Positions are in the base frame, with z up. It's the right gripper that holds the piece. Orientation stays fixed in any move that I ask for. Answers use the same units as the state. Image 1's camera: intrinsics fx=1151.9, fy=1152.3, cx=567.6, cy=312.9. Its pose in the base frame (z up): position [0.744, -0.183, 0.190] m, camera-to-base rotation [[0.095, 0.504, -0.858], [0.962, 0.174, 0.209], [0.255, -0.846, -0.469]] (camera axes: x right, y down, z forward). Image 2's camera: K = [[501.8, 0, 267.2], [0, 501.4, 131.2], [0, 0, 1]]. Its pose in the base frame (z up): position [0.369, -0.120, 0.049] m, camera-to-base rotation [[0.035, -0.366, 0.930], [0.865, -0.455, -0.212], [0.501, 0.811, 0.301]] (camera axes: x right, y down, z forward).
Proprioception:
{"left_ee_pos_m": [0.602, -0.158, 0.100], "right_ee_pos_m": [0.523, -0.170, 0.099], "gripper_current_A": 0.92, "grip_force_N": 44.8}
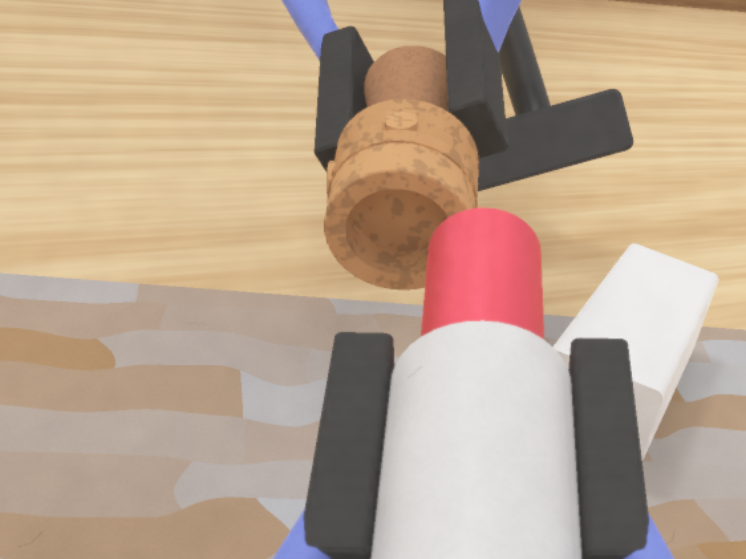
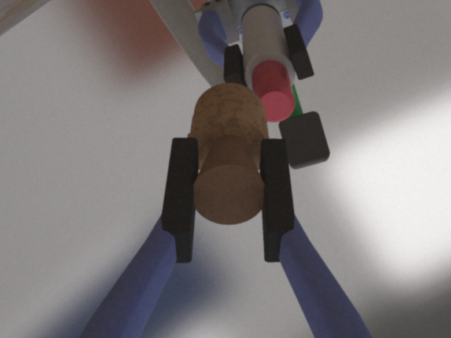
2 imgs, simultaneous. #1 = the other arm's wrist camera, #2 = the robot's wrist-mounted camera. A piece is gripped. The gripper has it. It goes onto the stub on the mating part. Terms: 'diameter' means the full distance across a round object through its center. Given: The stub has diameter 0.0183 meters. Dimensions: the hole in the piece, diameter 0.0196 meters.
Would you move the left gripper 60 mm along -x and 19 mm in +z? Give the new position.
[0.542, -0.158, 0.119]
